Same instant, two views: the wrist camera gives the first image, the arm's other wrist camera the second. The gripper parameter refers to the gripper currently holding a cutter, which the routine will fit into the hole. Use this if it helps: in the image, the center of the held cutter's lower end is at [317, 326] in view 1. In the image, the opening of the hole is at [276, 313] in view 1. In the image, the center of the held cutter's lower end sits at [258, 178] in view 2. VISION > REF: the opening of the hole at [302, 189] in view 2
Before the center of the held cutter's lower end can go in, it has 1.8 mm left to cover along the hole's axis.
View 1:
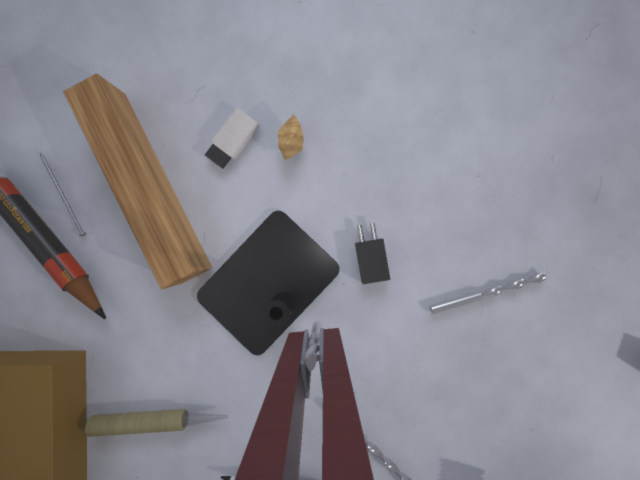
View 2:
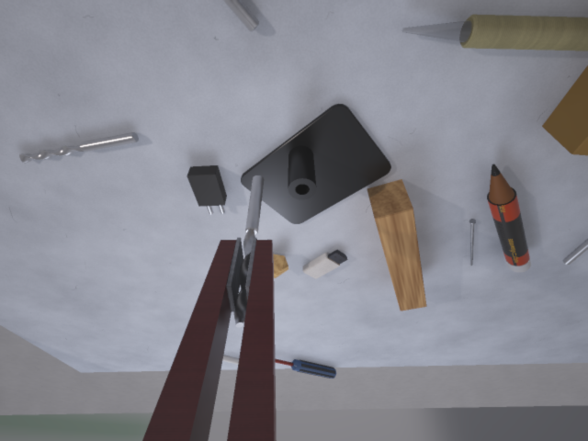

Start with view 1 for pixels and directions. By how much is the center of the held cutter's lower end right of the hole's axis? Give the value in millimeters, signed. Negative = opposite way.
22.6

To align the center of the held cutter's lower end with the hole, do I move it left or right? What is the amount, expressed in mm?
left, 22.6 mm

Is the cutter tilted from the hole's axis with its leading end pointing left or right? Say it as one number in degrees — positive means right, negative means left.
-1

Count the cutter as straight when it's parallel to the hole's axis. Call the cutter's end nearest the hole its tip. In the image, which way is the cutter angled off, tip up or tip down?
Tip down

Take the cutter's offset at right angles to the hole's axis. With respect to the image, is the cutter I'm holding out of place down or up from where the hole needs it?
down

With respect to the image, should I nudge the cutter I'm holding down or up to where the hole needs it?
up
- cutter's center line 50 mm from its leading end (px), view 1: [314, 347]
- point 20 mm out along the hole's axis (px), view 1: [269, 322]
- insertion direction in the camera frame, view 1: [0.03, 0.01, 1.00]
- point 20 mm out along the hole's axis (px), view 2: [303, 217]
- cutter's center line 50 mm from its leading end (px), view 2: [246, 268]
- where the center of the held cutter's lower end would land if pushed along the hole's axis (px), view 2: [258, 176]
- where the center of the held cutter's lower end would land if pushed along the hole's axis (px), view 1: [317, 325]

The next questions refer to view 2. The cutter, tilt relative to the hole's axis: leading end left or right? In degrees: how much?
right, 1 deg

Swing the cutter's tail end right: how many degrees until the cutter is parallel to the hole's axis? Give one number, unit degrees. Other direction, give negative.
1
